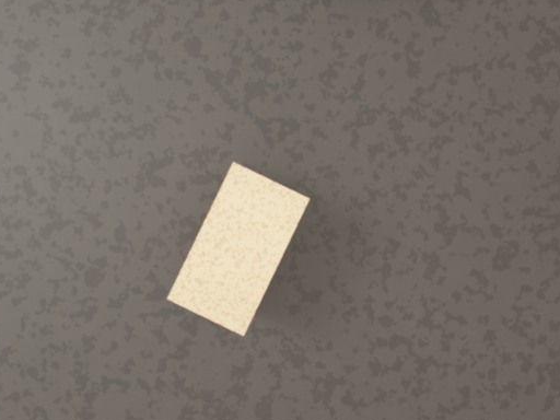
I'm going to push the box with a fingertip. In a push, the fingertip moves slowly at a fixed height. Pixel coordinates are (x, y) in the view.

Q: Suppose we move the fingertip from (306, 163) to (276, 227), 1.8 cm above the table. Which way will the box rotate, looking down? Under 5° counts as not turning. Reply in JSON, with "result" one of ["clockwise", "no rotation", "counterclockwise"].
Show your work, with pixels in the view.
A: In the view, it goes mostly down.
The center of mass is at (240, 244).
The push's line passes right of the center of mass.
Pushing down, right of the center of mass, turns it clockwise.
Answer: {"result": "clockwise"}
